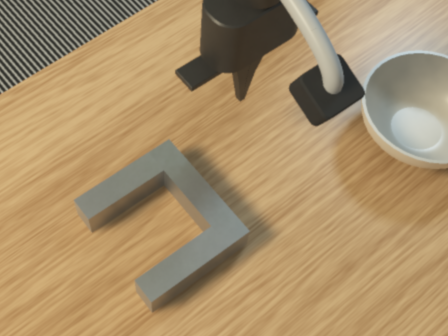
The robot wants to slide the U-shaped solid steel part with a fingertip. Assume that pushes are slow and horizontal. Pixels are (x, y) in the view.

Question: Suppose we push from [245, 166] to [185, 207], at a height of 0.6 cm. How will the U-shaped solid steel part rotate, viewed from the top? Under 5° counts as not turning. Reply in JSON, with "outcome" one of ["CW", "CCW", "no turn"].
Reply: {"outcome": "no turn"}
